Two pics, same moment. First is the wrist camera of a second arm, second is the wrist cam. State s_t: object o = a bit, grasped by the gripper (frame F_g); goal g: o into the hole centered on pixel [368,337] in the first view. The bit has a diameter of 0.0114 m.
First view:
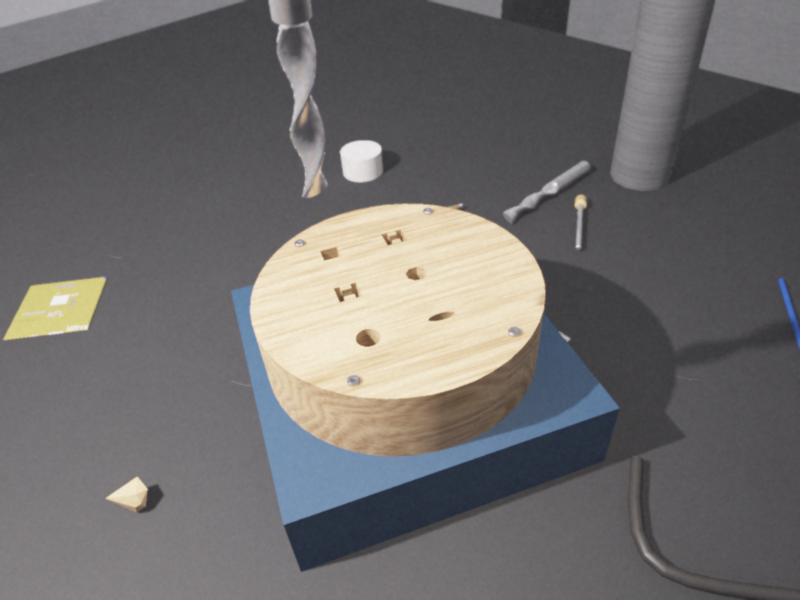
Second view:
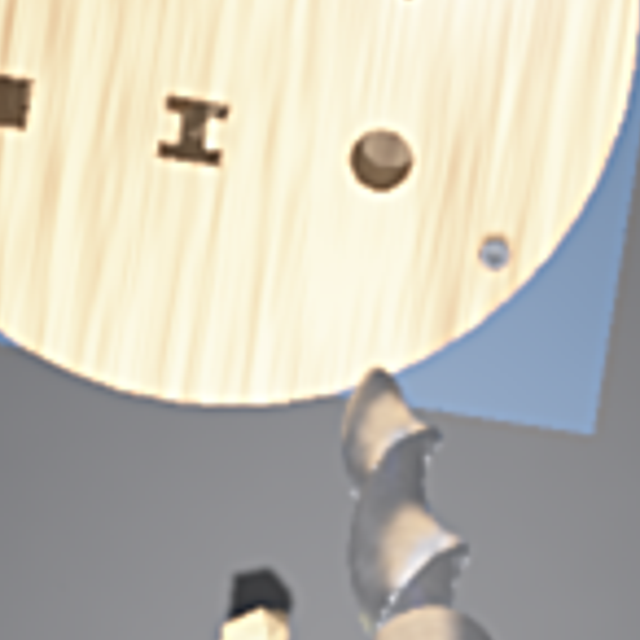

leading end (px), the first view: [314, 189]
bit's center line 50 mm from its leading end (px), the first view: [297, 56]
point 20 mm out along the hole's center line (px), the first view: [364, 306]
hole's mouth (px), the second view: [381, 160]
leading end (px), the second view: [386, 408]
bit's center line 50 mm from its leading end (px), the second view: [418, 607]
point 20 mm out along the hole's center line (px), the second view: [373, 179]
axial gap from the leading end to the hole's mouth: 90 mm
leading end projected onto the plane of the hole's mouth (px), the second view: [418, 242]
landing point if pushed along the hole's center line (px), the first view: [344, 359]
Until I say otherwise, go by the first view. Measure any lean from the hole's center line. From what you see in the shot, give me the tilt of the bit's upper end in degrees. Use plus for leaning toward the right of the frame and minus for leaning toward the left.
2°
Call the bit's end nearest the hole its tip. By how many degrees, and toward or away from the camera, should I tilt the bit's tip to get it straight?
7 degrees, toward the camera.
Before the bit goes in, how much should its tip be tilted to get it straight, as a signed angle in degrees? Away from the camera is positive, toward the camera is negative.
-7°
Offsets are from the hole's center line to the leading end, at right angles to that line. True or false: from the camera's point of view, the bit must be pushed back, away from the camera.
True
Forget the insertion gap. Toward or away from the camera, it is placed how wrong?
Too much toward the camera
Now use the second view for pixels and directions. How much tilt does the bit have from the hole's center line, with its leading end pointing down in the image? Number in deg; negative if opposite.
0
